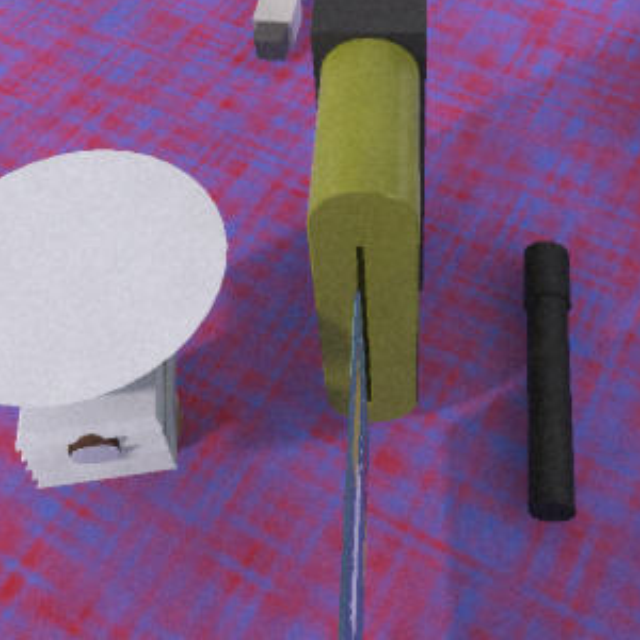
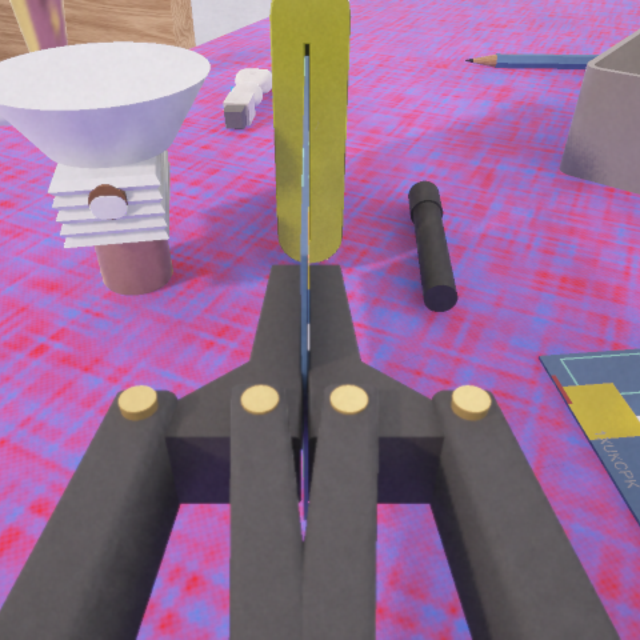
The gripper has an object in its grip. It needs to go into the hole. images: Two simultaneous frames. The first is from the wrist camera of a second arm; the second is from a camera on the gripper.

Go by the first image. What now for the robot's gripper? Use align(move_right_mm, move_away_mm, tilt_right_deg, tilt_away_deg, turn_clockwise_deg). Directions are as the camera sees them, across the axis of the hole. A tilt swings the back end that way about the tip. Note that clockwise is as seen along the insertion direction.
align(0.0, 0.0, 0, 0, 0)
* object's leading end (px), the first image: (362, 375)
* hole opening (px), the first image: (364, 333)
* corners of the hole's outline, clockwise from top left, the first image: (356, 251), (363, 251), (371, 401), (365, 401)
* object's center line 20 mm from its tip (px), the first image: (358, 479)
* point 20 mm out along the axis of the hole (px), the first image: (360, 430)
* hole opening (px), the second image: (307, 152)
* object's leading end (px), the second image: (307, 166)
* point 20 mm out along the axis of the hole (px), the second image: (307, 185)
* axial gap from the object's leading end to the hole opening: 8.9 mm
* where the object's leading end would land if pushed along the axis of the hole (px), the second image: (307, 152)
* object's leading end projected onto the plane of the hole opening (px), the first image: (364, 333)
